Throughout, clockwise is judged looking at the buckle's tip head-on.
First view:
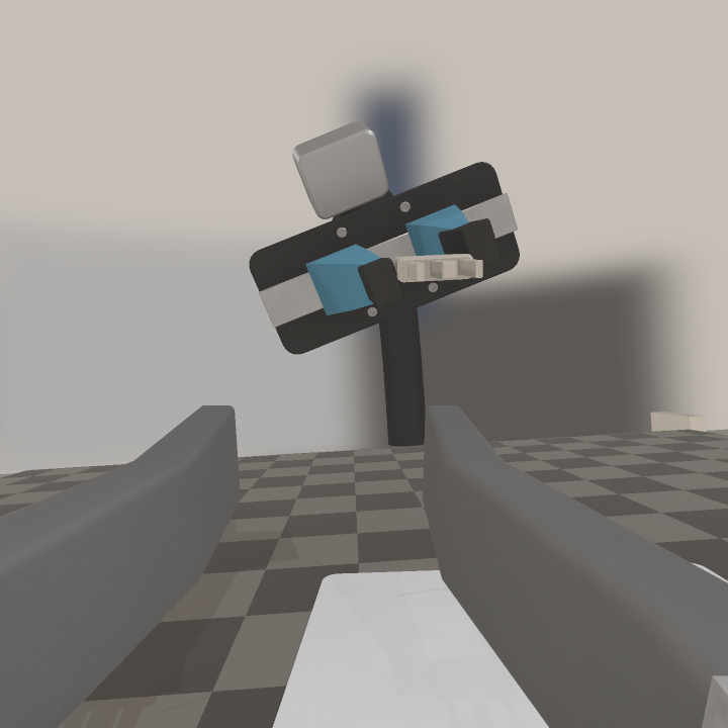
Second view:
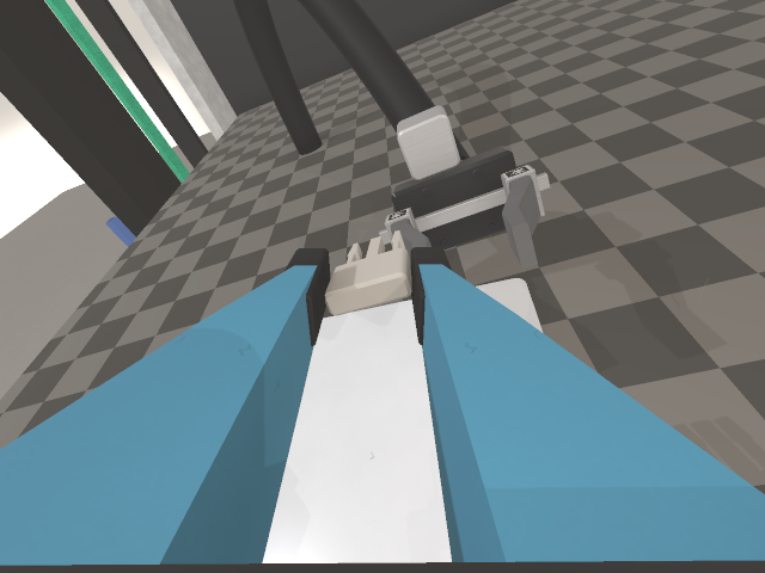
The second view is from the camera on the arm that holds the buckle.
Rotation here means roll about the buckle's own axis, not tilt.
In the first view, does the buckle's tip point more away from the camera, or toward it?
Toward
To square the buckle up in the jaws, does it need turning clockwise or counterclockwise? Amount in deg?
18.4° counterclockwise
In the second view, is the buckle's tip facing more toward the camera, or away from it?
Away
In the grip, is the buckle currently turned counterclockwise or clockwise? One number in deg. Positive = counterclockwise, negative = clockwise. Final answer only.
-18.4
